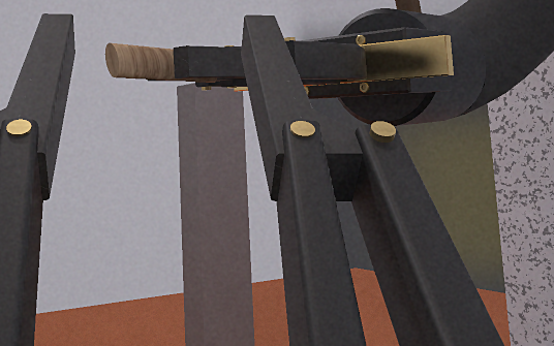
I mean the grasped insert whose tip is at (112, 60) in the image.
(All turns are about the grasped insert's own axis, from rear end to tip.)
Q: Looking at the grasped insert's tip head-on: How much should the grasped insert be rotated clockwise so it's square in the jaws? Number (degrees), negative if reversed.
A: 16.7
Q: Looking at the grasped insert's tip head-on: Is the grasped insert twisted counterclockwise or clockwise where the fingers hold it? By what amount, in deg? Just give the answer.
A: counterclockwise, 16.7°
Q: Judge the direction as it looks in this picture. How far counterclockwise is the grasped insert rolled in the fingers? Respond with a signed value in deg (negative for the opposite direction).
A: 16.7
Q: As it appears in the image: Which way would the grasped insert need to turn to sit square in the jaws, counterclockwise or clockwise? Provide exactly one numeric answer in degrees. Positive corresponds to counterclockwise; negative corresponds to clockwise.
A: -16.7
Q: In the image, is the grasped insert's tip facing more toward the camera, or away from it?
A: toward
